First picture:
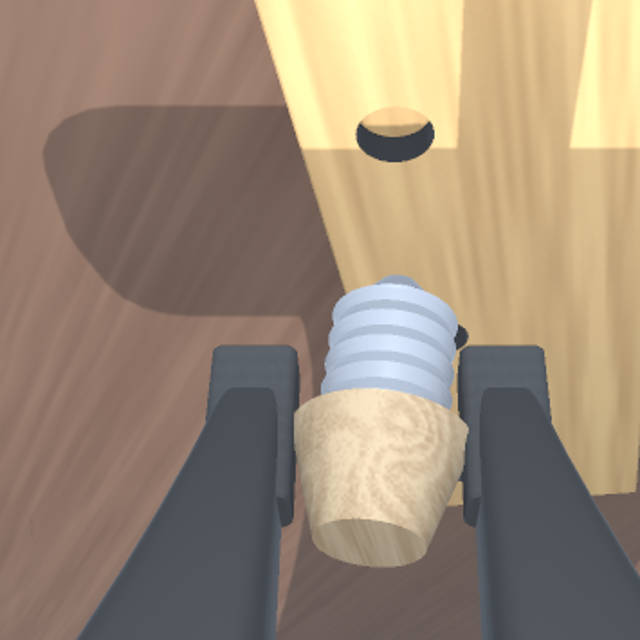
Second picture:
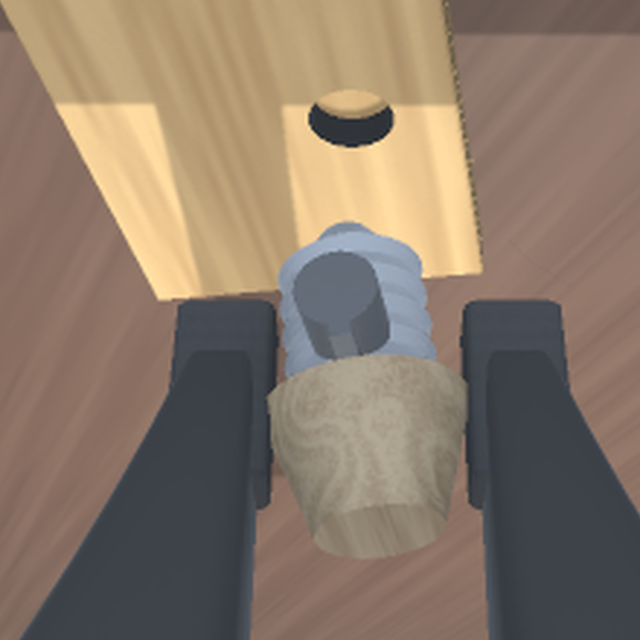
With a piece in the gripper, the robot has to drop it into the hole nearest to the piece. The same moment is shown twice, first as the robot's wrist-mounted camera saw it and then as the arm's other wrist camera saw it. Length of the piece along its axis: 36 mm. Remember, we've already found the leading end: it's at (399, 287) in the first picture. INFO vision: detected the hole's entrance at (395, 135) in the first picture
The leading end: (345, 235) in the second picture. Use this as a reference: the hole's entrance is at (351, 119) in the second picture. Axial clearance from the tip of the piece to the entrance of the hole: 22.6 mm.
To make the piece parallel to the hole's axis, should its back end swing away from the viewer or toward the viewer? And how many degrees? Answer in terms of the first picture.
0°
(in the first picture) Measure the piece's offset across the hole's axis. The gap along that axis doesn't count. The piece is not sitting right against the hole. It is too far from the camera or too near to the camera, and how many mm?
Too far from the camera, by 5.4 mm.
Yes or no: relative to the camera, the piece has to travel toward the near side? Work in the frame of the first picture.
Yes
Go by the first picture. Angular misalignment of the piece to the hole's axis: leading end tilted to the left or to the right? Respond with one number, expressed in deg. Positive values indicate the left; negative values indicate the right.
-6
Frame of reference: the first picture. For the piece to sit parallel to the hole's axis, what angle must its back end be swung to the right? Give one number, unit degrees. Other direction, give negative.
6
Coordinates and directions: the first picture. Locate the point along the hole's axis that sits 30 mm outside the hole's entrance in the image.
(398, 309)
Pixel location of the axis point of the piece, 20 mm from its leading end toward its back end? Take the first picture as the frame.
(383, 418)
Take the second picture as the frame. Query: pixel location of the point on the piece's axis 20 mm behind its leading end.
(363, 387)
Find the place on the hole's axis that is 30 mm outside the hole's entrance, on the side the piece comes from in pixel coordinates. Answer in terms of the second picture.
(347, 315)
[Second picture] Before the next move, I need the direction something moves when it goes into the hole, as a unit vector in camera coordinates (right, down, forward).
[0.01, -0.80, 0.60]
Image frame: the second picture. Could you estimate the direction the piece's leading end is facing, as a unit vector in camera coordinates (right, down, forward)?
[-0.10, -0.80, 0.59]
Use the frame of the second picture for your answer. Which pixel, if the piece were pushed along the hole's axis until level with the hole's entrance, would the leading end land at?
(348, 91)
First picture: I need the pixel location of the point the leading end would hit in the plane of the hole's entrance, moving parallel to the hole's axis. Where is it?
(396, 161)
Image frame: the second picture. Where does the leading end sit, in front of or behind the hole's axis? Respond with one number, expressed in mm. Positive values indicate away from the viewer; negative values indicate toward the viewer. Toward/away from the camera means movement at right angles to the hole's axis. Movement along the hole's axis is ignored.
-5.4
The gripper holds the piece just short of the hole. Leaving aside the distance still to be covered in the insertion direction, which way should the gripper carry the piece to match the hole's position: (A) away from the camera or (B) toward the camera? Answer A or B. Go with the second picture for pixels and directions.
A
